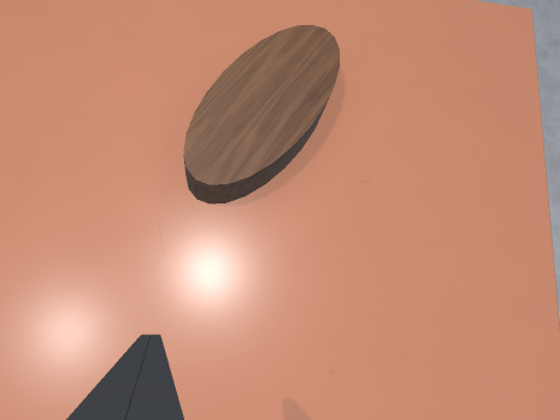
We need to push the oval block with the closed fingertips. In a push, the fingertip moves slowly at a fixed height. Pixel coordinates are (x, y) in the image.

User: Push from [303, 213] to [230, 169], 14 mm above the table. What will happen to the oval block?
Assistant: It slides, and turns clockwise by about 15° (seen from above).
